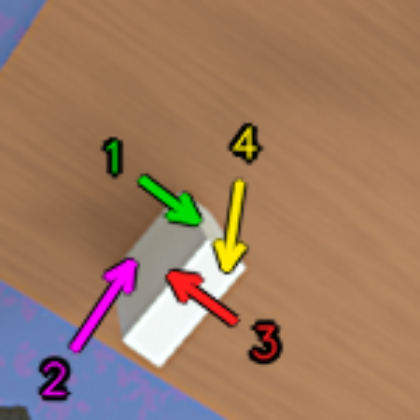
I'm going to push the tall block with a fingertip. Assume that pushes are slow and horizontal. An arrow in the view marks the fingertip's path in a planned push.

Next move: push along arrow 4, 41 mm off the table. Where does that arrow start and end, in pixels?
From (239, 184) to (226, 267)

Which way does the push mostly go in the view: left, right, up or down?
down

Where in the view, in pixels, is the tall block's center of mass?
(170, 271)

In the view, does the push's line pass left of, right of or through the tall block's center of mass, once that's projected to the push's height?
Right of it

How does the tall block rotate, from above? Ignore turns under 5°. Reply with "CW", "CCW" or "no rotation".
CW
